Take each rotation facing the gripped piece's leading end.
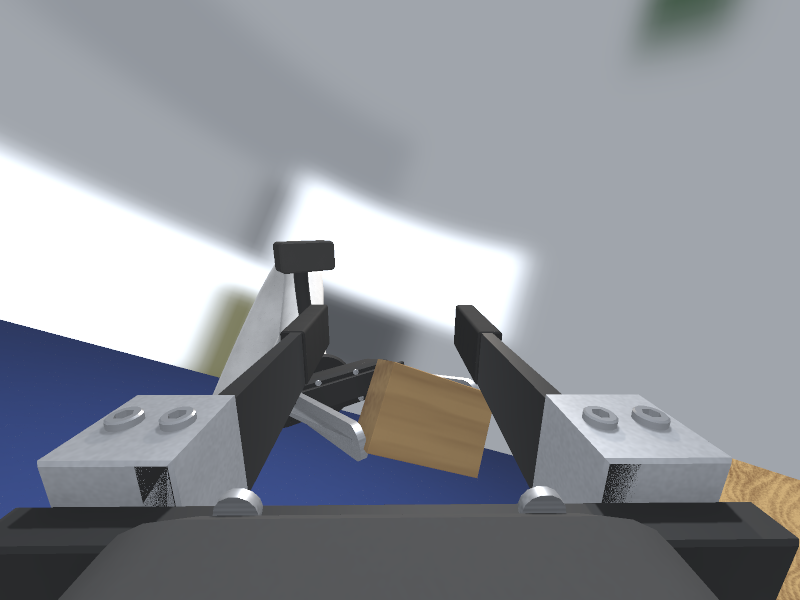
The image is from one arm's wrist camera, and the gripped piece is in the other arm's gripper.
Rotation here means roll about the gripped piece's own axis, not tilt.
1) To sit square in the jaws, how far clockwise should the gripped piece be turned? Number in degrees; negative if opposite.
-31
